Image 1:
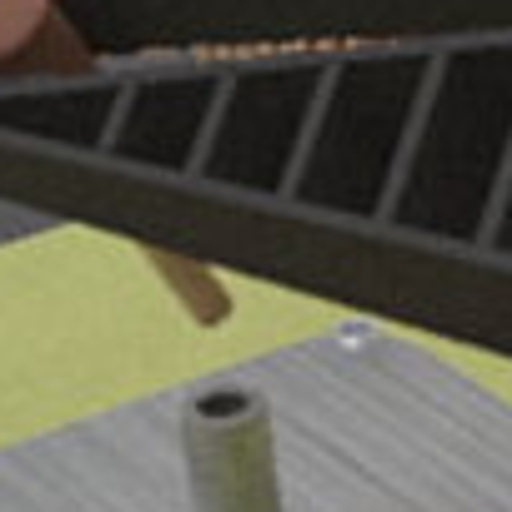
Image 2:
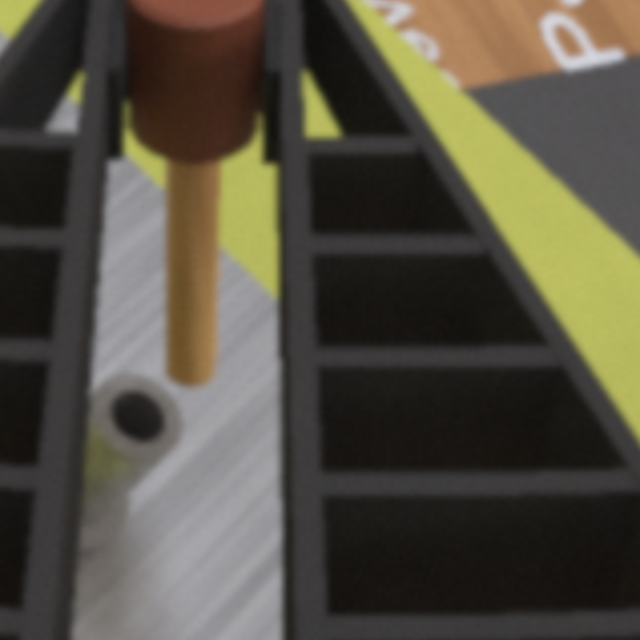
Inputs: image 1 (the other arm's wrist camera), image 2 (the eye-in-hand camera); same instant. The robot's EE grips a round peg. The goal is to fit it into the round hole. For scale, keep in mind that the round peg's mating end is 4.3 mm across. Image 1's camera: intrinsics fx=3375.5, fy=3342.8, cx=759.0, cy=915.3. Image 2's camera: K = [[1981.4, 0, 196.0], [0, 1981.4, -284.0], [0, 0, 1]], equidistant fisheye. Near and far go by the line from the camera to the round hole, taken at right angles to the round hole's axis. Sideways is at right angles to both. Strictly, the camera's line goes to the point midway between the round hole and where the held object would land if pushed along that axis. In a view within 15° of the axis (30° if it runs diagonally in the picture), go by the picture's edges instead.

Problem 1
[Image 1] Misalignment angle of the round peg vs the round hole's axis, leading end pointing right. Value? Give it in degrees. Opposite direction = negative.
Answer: 22

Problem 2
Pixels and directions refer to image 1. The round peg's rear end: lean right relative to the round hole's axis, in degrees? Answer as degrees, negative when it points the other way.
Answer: -22
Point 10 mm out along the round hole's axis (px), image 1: (209, 313)
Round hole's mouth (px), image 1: (222, 404)
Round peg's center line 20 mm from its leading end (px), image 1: (112, 175)
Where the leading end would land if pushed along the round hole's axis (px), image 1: (228, 403)
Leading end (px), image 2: (190, 370)
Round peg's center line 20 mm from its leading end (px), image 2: (192, 197)

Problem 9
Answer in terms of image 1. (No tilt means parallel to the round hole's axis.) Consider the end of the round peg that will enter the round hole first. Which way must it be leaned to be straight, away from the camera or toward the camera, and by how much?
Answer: Toward the camera, 17°
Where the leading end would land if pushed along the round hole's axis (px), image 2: (142, 421)
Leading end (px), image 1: (215, 311)
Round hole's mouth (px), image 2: (137, 416)
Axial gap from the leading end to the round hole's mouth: 10 mm
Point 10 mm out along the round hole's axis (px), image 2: (186, 365)
